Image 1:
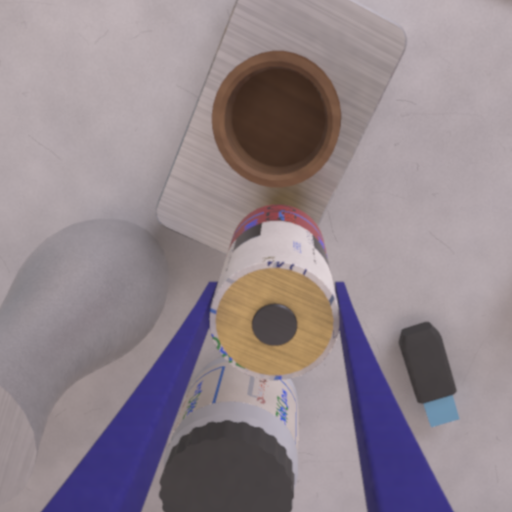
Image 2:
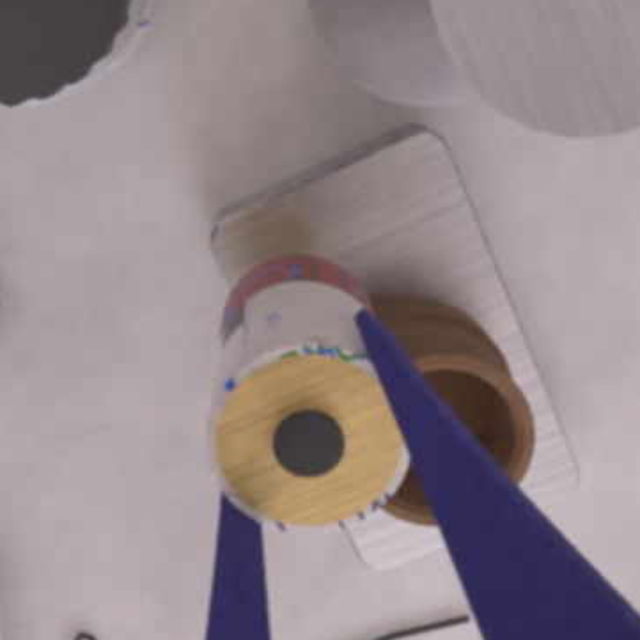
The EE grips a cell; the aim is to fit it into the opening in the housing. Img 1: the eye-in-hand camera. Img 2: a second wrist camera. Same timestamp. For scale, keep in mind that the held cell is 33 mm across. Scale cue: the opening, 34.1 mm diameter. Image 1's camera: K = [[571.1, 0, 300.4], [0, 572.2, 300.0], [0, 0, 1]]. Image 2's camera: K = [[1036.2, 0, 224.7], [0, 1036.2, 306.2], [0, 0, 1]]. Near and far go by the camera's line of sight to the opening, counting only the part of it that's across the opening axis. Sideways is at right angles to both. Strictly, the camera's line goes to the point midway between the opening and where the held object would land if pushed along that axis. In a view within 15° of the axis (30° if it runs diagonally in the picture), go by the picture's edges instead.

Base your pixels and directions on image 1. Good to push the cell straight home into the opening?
Not yet. Swing the cell's tail end 2° up in the image, pivoting on its leading end. Shift the cell 42.8 mm up in the image. Then push it straight in.
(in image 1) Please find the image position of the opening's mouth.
(275, 122)
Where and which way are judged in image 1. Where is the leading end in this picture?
(277, 250)
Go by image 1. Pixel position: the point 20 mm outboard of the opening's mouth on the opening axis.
(273, 126)
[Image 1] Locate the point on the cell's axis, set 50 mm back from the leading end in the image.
(275, 306)
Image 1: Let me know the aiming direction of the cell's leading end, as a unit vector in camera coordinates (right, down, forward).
[-0.02, -0.38, 0.92]
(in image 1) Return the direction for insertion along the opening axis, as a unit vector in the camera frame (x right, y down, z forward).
[0.00, -0.35, 0.94]
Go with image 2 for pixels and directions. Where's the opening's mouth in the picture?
(441, 442)
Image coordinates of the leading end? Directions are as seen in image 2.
(297, 328)
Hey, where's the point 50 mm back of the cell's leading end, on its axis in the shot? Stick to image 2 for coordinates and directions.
(306, 416)
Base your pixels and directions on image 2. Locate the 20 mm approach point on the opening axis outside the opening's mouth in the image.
(462, 482)
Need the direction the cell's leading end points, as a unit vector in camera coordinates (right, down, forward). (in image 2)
[0.04, -0.28, 0.96]
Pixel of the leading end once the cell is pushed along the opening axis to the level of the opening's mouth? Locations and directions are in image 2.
(297, 327)
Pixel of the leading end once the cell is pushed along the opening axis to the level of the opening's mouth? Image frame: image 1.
(277, 250)
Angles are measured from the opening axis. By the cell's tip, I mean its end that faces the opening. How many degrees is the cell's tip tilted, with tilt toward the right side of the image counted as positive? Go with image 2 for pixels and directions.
2°
